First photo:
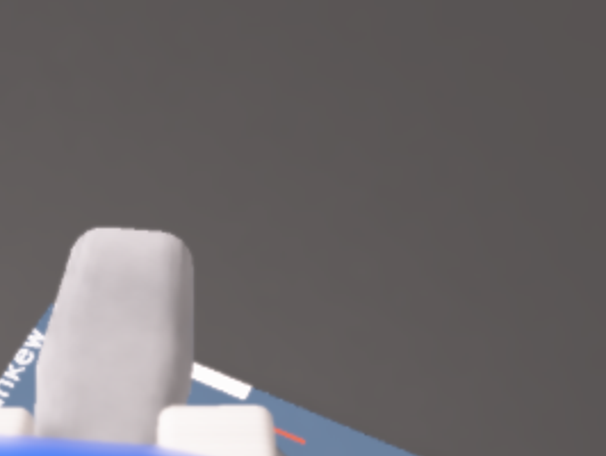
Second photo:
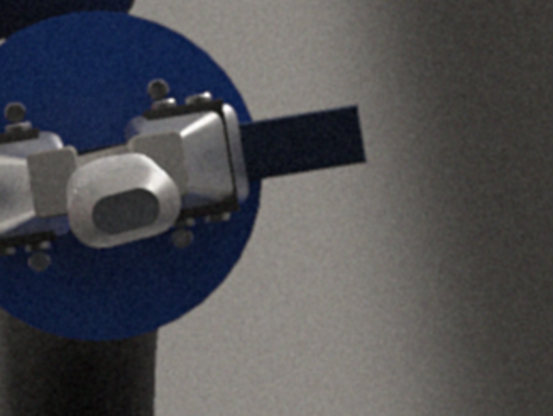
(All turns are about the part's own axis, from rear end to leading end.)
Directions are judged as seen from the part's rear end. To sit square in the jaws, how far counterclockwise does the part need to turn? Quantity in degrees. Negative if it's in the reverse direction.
5

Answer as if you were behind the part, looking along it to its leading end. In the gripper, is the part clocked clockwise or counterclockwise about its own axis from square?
Clockwise

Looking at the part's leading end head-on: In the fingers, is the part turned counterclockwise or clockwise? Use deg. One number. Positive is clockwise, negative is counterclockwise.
-5

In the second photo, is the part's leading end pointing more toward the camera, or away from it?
Toward
